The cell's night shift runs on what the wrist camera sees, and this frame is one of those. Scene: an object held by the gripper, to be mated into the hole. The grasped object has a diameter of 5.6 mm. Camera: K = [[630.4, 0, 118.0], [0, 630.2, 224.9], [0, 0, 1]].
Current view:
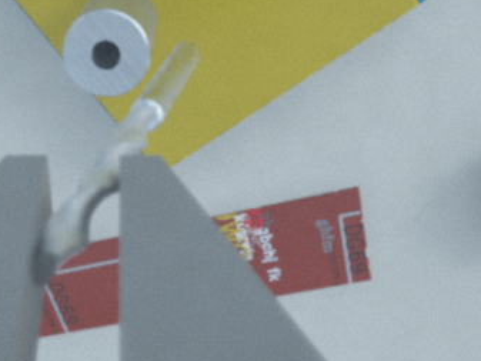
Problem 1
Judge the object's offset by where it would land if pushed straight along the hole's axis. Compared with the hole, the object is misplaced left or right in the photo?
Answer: Right
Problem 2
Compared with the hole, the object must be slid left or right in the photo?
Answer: Left
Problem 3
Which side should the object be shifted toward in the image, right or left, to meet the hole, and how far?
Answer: Left, 17 mm
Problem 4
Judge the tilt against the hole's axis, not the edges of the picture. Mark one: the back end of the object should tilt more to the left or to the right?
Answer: right
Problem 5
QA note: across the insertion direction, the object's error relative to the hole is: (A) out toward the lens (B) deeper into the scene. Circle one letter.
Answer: A
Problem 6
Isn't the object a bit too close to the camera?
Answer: Yes
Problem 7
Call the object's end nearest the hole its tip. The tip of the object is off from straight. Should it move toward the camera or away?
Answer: away
